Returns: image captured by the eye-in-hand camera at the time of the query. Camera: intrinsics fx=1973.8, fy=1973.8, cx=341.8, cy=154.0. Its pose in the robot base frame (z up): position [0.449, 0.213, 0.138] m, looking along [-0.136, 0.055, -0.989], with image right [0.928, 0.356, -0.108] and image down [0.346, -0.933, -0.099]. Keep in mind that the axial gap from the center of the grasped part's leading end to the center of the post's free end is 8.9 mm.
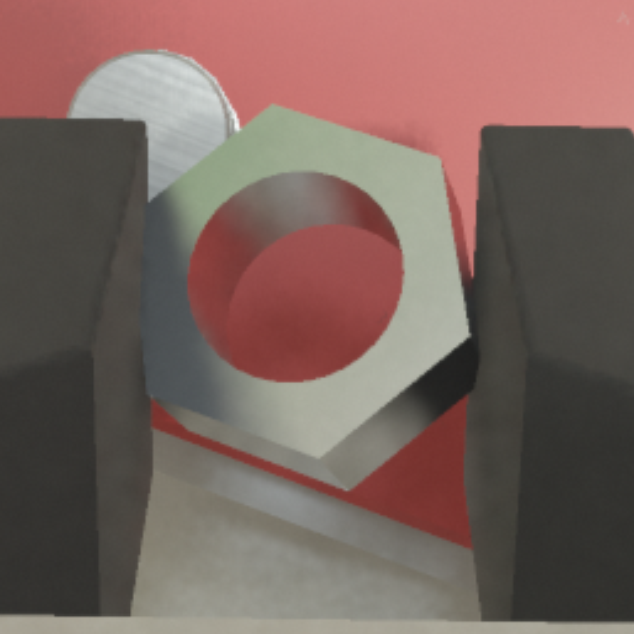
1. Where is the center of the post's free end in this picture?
[147, 131]

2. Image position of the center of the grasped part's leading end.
[326, 321]

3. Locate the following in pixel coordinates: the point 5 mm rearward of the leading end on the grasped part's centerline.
[308, 294]

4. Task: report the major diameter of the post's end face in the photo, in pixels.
166 px

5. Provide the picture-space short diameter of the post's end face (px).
164 px

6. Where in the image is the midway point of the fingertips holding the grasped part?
[310, 308]

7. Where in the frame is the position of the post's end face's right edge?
[230, 131]

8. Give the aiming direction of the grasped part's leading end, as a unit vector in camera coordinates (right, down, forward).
[0.18, 0.35, 0.92]

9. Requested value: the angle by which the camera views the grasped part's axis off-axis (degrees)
19°

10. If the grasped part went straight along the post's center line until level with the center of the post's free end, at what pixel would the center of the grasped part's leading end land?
[325, 316]

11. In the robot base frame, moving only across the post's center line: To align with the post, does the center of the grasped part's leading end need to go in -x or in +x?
-x

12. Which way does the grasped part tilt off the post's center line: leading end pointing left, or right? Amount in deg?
Right, 11°

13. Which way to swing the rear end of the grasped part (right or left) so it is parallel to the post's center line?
Right

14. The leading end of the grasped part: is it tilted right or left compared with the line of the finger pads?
Right

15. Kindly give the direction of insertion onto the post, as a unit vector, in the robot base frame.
[-0.13, 0.00, -0.99]

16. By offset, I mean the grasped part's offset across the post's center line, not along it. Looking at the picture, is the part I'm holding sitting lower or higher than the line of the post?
lower

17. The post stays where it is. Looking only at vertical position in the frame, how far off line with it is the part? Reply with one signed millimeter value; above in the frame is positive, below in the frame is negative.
-11 mm

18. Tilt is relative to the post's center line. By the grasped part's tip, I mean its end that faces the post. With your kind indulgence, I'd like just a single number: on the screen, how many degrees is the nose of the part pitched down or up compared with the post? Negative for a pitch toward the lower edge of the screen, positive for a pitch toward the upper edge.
-17°

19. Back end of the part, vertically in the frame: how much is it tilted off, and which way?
17°, up

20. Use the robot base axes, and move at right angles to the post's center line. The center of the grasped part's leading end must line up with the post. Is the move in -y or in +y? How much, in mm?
+y, 6 mm

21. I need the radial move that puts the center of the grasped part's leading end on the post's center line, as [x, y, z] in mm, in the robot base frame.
[-13.3, 6.3, 1.8]

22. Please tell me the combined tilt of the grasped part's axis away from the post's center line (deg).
21°
